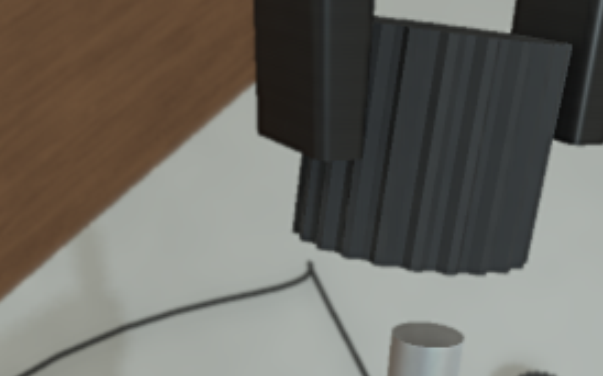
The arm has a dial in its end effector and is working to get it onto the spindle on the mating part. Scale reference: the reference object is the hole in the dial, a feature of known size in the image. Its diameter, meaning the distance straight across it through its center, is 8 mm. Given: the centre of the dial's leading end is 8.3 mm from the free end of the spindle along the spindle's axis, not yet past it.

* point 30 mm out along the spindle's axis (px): [465, 31]
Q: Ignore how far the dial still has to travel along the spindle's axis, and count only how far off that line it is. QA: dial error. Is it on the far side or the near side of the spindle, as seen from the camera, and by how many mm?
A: Far side, 4 mm
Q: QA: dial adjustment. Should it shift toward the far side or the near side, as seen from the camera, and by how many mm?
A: Near side, 4 mm
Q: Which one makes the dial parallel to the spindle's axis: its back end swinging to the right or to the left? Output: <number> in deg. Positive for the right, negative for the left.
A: -3
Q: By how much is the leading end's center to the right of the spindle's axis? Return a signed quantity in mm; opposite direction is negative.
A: -3
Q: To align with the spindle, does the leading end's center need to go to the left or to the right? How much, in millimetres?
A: right, 3 mm
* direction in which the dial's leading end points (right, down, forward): [-0.12, 0.91, 0.41]
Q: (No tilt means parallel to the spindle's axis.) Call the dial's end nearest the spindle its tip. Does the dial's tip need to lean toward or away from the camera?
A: It needs to lean away from the camera.
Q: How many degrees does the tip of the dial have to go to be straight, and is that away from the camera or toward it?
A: 4°, away from the camera
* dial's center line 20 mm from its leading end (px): [441, 43]
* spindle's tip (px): [427, 334]
